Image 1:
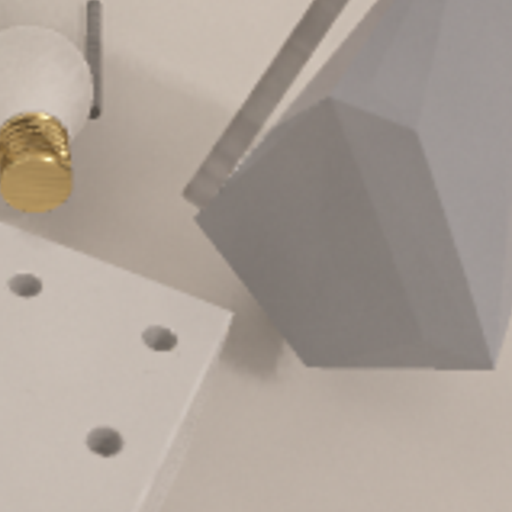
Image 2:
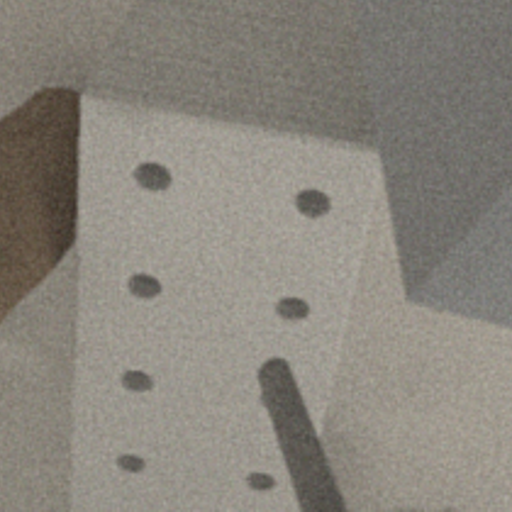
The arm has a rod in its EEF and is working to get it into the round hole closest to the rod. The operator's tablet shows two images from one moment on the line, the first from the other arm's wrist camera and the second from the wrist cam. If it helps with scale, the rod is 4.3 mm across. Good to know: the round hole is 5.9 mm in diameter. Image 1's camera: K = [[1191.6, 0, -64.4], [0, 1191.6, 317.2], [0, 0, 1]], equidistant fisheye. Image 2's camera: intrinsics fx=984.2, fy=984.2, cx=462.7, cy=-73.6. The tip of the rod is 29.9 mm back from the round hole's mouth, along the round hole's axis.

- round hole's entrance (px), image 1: [159, 337]
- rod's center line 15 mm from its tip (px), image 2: [296, 435]
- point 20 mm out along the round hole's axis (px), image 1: [183, 250]
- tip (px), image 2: [274, 373]
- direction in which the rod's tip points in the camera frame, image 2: [-0.35, -0.05, 0.93]
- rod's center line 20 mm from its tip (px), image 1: [268, 92]
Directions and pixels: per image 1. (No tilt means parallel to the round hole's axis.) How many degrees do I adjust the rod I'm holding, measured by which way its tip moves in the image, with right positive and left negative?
20.1°
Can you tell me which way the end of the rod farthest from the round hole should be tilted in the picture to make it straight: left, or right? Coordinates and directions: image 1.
Left
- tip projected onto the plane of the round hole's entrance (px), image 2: [309, 205]
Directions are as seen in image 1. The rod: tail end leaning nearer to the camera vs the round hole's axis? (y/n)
no
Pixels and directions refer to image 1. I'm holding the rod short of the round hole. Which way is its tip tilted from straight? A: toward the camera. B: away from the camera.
A
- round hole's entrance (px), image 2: [311, 204]
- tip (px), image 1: [192, 201]
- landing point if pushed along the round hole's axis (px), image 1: [157, 338]
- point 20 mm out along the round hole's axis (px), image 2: [290, 309]
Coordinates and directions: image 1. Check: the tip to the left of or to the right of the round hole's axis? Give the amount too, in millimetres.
left, 0.4 mm
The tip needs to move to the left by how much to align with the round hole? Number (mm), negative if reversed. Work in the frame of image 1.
-0.4
